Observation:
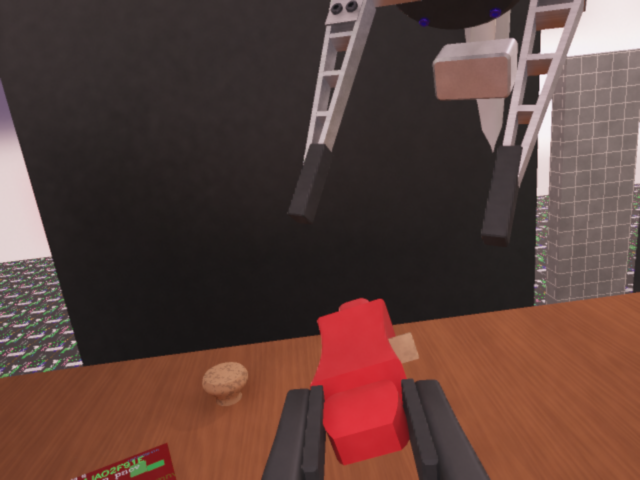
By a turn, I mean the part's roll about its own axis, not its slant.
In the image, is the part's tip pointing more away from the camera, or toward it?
away
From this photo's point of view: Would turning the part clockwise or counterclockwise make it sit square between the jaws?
clockwise
